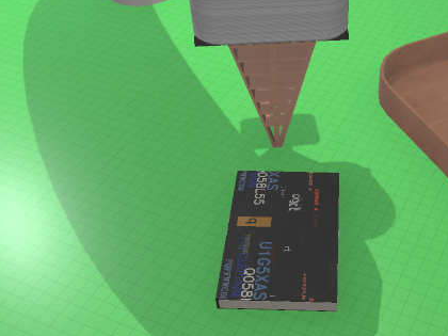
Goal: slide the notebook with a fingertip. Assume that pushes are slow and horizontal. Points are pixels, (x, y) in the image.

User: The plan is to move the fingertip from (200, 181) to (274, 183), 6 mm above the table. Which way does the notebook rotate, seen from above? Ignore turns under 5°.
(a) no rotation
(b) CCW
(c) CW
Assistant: c
